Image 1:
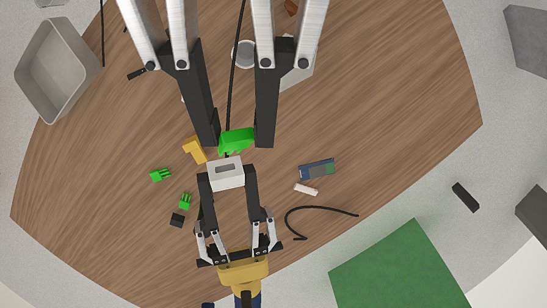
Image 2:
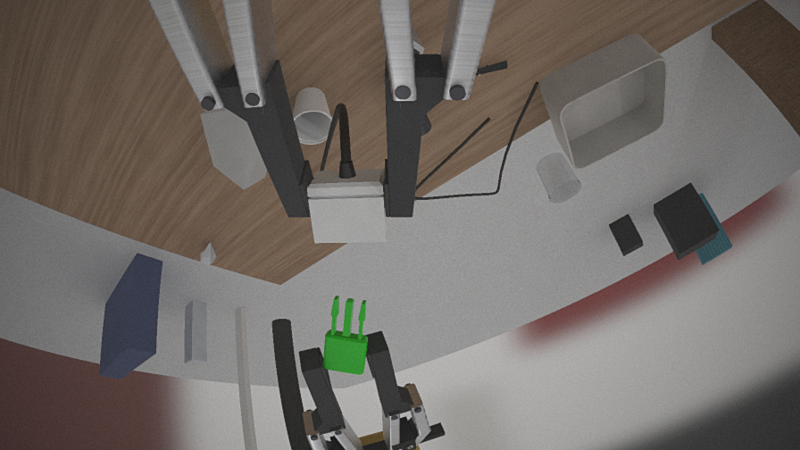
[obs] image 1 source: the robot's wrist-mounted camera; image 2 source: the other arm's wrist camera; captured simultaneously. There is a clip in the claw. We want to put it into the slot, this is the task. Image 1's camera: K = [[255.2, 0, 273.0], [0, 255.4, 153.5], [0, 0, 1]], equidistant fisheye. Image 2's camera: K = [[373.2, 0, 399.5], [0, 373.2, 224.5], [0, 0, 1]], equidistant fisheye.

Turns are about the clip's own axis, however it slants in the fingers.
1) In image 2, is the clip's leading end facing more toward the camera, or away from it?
Toward

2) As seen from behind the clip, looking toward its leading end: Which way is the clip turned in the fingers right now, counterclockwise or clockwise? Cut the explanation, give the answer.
Counterclockwise
